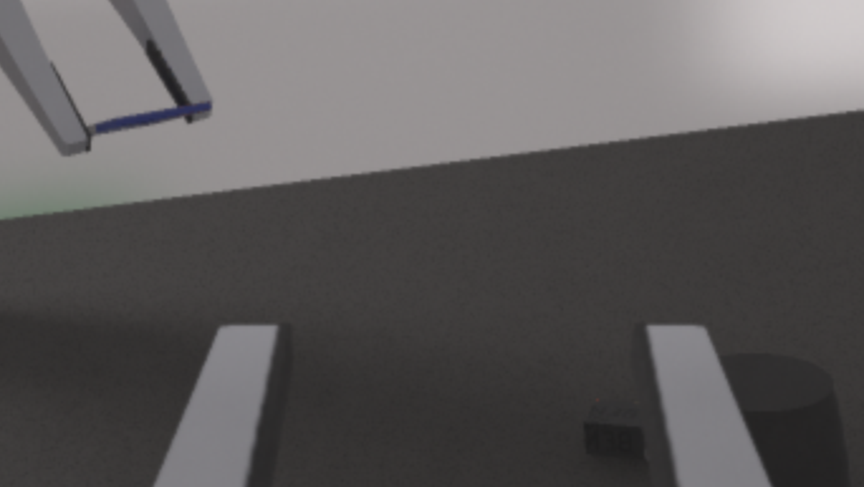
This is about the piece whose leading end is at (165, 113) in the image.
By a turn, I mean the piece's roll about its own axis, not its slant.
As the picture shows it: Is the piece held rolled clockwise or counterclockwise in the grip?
clockwise

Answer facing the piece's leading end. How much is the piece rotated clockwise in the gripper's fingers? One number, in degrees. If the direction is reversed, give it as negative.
4
